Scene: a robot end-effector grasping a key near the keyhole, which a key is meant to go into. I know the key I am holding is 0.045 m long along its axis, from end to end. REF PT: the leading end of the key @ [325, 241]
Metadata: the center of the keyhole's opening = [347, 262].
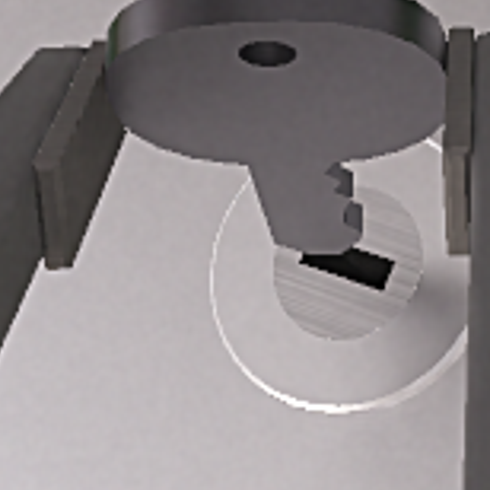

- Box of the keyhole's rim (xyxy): [299, 232, 395, 292]
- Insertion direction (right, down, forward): [0.26, 0.37, 0.89]
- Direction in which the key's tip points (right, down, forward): [0.02, 0.46, 0.89]
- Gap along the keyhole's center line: 8.0 mm
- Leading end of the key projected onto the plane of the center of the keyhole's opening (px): [356, 265]
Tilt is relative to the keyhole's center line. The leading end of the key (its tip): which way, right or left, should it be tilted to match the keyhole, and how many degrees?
Right, 14°
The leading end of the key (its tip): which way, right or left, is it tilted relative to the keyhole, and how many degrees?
Left, 14°
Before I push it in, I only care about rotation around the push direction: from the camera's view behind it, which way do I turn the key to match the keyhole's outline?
Clockwise
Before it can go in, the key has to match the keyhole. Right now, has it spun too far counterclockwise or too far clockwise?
counterclockwise
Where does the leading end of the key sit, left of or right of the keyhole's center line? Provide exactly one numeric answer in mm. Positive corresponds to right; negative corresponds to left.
0.9
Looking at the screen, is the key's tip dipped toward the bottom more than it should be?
Yes
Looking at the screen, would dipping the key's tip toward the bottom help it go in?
No
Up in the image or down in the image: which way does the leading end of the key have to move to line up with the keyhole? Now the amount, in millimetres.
0.3 mm up
